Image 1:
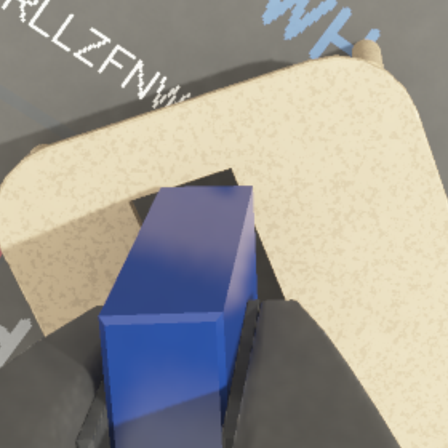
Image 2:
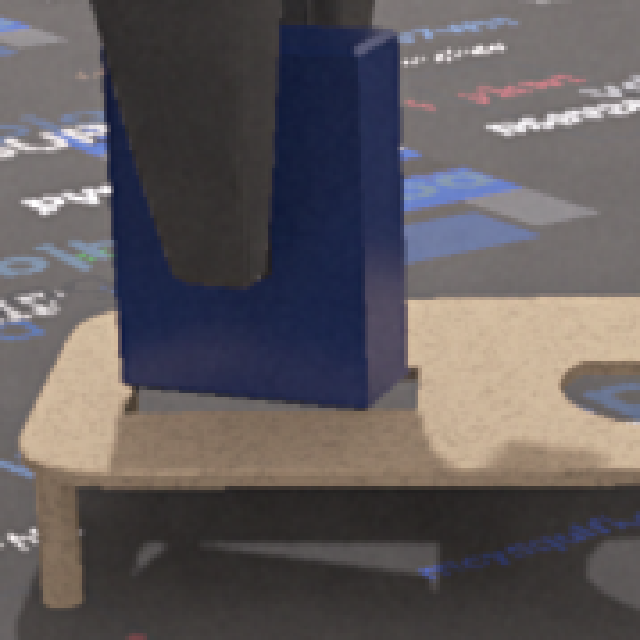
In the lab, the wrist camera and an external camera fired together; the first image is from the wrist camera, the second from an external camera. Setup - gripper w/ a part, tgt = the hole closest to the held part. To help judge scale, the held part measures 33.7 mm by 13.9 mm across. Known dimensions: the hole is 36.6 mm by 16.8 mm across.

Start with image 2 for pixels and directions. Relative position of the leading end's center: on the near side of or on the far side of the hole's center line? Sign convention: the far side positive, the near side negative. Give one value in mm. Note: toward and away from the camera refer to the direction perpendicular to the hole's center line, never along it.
-1
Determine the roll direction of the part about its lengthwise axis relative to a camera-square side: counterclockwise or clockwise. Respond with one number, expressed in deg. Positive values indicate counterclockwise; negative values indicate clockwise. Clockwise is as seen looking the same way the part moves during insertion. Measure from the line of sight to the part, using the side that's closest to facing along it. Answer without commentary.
-24
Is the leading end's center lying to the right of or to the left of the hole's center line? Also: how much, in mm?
Left, 1 mm
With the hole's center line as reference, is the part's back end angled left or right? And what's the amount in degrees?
0°
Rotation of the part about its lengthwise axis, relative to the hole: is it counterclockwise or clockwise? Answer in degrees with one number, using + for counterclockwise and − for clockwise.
-19
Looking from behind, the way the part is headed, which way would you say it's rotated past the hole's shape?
Clockwise.
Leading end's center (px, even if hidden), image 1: (212, 283)
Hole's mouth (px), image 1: (223, 284)
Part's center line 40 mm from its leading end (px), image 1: (175, 420)
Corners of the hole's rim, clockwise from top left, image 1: (128, 201), (231, 167), (311, 361), (215, 394)
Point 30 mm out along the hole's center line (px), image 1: (199, 379)
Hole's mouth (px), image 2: (274, 389)
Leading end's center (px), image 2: (263, 383)
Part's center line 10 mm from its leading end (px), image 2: (260, 308)
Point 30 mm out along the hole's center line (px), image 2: (264, 160)
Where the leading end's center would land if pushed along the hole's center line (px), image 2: (264, 392)
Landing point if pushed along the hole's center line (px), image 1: (213, 280)
